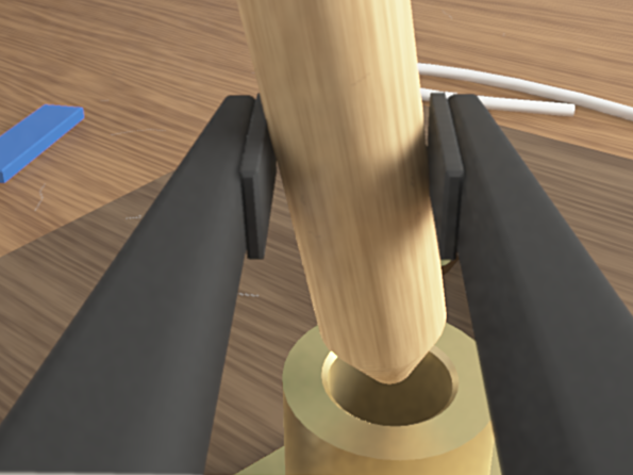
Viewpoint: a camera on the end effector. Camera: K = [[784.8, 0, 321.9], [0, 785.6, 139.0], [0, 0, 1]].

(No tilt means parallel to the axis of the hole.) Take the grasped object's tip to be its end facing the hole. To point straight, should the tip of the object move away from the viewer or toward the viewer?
toward
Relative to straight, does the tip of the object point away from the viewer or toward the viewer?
away
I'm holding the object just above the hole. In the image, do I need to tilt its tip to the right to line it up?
No
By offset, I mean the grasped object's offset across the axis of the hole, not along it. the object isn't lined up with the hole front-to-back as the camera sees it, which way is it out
forward, toward the camera
